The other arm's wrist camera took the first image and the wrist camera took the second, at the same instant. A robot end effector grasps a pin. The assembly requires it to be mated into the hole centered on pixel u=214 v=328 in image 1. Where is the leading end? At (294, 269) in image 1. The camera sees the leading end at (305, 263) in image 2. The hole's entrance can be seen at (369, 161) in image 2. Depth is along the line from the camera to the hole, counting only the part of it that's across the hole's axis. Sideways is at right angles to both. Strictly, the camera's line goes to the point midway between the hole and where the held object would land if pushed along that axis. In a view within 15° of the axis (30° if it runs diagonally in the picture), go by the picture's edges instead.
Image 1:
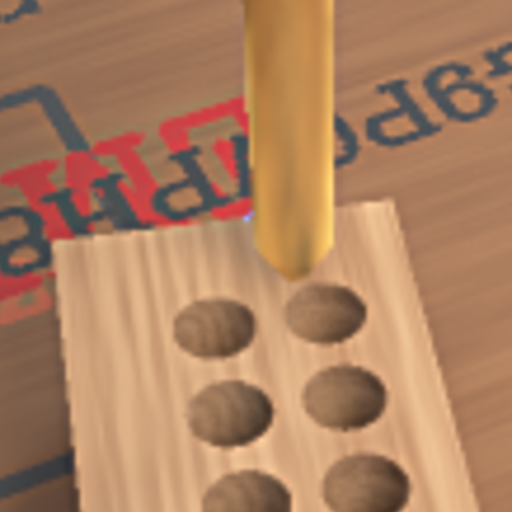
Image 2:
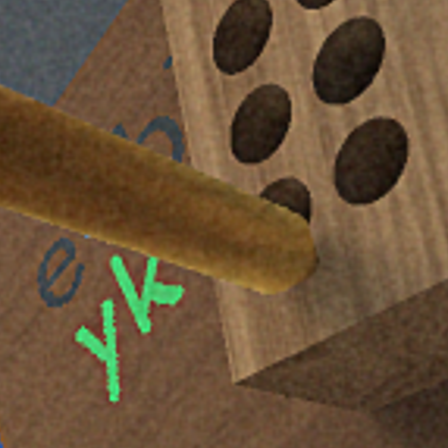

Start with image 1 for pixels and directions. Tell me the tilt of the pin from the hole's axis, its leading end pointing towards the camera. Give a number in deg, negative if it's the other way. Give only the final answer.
0
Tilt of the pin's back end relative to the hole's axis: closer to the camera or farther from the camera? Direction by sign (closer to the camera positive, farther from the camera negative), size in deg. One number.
0
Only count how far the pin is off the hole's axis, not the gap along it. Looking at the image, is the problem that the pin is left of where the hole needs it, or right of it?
It's right of it.
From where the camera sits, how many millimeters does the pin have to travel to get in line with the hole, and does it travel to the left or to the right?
10.1 mm, to the left
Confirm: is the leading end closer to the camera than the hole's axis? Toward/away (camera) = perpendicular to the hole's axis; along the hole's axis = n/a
no
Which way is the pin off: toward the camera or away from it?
Away from the camera, 9.0 mm.
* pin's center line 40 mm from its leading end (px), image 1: (288, 22)
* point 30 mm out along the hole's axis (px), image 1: (202, 148)
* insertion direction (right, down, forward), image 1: [-0.05, 0.69, 0.72]
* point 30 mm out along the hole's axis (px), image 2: (207, 74)
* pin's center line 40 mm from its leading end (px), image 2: (71, 174)
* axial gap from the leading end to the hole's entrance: 0.1 mm
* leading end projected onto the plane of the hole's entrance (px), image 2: (306, 264)
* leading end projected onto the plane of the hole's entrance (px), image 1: (294, 270)
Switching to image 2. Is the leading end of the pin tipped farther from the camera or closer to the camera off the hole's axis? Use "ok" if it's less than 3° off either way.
ok
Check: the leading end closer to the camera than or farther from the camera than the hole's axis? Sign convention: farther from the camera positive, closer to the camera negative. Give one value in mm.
1.8
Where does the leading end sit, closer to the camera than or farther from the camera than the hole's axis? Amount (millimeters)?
farther, 1.8 mm
